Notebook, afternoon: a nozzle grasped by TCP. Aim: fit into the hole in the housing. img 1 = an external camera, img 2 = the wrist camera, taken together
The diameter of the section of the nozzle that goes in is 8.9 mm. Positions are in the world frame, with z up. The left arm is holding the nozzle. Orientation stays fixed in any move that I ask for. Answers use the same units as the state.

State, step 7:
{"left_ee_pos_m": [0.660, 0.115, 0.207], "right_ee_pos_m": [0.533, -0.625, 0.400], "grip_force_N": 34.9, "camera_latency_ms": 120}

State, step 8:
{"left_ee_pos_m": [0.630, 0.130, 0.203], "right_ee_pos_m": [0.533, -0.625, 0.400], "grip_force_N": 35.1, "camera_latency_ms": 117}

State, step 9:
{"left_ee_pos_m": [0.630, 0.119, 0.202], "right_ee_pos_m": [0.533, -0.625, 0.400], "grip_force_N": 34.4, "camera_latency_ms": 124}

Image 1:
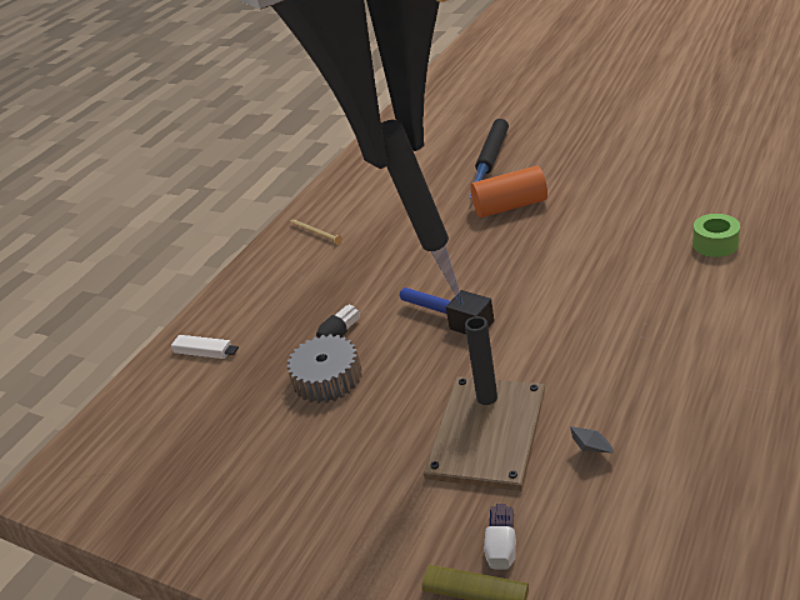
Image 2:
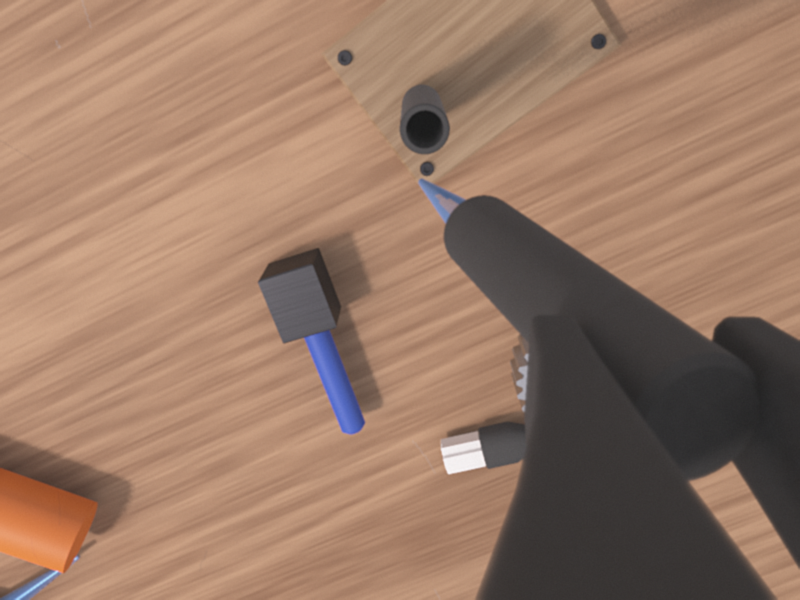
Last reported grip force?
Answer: 34.4 N
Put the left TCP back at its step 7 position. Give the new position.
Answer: [0.660, 0.115, 0.207]
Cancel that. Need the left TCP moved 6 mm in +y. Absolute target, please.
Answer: [0.630, 0.125, 0.202]
